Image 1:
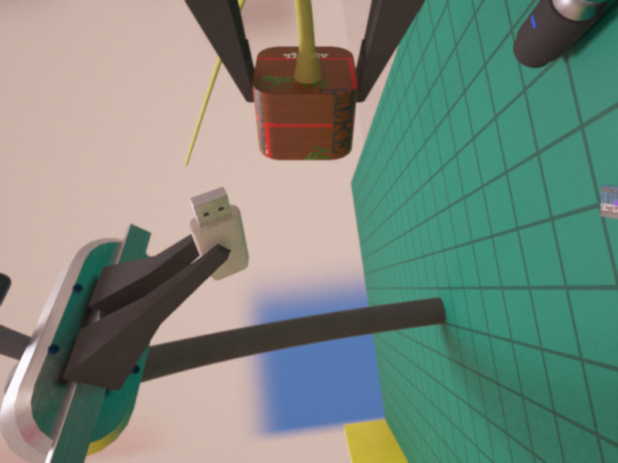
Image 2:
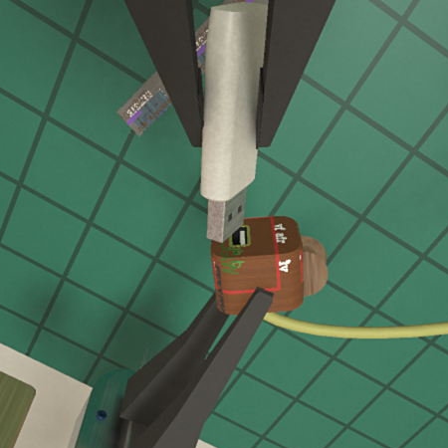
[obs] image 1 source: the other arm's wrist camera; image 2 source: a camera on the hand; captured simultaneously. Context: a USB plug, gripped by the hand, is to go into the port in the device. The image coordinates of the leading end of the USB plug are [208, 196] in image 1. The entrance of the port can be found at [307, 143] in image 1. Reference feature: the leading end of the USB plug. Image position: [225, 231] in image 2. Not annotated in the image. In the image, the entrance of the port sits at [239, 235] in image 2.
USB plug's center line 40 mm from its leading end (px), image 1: [226, 257]
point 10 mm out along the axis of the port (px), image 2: [237, 207]
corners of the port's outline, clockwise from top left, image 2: [232, 227], [246, 226], [247, 244], [232, 245]
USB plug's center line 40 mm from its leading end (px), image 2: [237, 60]
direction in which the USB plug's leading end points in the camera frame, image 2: [-0.08, 0.81, 0.59]
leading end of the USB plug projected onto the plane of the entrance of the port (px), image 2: [232, 293]
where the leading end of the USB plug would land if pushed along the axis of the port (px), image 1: [196, 148]

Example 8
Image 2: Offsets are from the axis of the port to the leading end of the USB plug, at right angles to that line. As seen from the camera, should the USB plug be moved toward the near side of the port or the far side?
far

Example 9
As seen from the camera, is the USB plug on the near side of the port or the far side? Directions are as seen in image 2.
near

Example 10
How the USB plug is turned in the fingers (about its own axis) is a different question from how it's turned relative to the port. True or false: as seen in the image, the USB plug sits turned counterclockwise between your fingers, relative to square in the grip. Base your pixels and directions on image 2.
False

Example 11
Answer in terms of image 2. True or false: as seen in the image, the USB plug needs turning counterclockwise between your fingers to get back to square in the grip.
True

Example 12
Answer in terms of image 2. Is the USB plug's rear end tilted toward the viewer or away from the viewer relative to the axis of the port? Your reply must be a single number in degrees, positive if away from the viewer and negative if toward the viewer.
-1

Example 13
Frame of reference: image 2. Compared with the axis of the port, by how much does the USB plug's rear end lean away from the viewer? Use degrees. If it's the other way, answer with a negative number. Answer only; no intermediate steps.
-1

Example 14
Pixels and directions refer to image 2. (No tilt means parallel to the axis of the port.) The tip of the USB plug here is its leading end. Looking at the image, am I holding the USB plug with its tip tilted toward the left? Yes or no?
Yes

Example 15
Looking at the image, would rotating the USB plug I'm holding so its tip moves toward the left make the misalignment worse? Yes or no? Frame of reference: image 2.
Yes

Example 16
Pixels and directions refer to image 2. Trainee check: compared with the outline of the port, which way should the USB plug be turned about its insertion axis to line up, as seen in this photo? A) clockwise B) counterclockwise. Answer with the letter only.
B

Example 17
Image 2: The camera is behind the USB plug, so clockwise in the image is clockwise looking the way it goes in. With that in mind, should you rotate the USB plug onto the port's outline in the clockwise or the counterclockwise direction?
Rotate it in the counterclockwise direction.

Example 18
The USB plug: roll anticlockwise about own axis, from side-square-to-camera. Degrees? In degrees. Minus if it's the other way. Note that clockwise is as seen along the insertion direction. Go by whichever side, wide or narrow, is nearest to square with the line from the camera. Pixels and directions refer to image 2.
-25
